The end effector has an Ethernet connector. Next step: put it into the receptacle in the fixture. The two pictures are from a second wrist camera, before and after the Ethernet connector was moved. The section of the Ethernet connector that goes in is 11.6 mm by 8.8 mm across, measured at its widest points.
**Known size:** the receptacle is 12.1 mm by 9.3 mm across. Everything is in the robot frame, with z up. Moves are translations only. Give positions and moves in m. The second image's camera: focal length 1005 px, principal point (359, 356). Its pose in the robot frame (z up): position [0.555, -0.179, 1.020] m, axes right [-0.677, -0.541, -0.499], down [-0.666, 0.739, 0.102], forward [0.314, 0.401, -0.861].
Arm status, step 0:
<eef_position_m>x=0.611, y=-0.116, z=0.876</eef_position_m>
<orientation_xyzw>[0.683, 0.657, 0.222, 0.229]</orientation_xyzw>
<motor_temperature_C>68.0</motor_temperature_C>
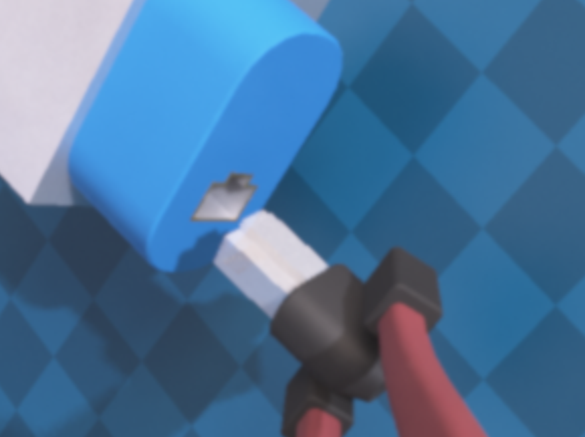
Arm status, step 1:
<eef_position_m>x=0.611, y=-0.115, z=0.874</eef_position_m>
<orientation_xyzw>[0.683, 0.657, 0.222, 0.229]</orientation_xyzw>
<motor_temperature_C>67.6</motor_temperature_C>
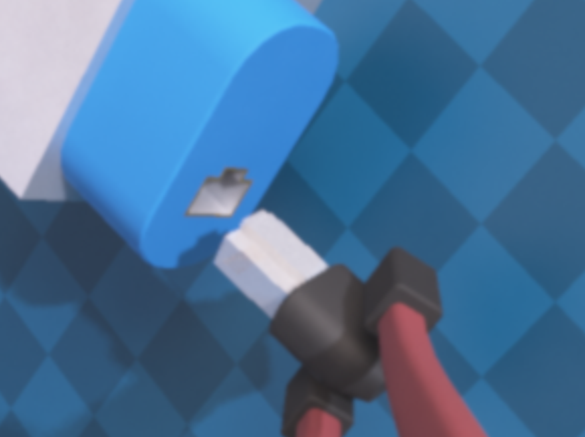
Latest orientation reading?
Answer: [0.683, 0.657, 0.222, 0.229]
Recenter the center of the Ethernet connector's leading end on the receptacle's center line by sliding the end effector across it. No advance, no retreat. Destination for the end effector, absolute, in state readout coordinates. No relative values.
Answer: x=0.611, y=-0.115, z=0.869
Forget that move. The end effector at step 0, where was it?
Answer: x=0.611, y=-0.116, z=0.876
